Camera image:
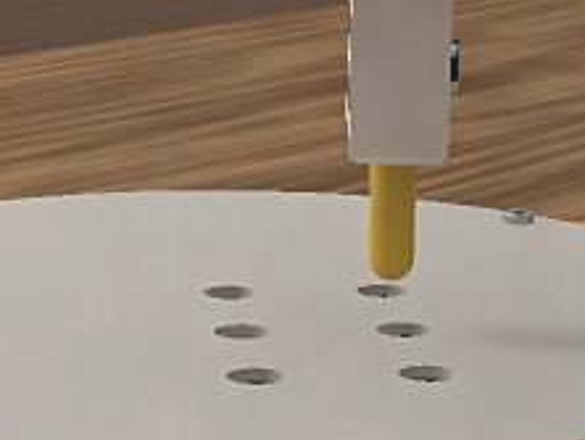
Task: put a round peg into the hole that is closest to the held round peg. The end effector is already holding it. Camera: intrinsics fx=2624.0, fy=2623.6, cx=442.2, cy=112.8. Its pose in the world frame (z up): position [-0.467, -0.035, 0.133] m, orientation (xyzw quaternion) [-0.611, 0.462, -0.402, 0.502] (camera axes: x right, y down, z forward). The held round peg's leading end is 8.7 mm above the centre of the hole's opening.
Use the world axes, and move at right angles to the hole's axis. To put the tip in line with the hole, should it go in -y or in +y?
-y
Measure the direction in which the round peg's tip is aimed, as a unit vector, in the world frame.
[0.00, 0.00, -1.00]
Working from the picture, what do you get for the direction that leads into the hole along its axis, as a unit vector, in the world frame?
[0.00, 0.00, -1.00]
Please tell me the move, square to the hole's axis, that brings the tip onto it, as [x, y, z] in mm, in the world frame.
[0.7, -2.3, 0.0]
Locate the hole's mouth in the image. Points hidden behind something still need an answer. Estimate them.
x=403, y=329
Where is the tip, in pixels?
x=390, y=280
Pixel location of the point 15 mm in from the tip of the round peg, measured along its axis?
x=393, y=194
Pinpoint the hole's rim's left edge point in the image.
x=376, y=328
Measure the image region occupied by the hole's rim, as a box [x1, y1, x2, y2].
[376, 322, 431, 336]
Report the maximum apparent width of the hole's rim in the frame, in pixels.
55 px
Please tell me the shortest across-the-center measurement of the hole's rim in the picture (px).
14 px
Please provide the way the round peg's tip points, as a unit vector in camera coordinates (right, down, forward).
[-0.03, 0.98, 0.17]
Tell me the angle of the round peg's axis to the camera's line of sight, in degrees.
76°
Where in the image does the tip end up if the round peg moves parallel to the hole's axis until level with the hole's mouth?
x=389, y=329
